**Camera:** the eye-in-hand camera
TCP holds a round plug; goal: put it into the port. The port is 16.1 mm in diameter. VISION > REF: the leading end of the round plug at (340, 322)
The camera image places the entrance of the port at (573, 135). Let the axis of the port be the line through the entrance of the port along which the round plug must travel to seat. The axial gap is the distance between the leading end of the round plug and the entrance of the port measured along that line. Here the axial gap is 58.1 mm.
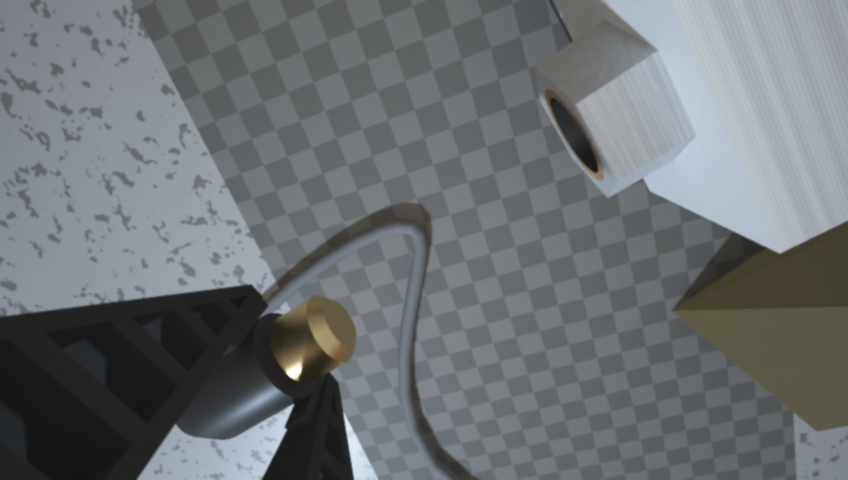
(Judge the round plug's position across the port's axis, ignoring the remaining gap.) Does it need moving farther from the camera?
Yes.

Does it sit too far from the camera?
No.

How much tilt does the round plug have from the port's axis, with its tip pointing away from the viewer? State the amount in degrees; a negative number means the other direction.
3.4

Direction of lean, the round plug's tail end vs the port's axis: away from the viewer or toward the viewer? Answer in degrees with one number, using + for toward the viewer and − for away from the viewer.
3.4

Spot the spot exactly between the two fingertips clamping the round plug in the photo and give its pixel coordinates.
(288, 340)

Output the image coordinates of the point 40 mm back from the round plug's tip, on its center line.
(200, 406)

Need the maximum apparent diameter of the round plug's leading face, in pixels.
52 px

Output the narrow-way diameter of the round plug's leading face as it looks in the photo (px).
24 px

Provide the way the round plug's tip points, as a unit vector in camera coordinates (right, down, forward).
[0.84, -0.52, -0.18]

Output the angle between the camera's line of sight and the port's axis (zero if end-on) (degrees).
79.1°

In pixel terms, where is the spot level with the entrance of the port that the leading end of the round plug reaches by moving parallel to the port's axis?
(598, 167)
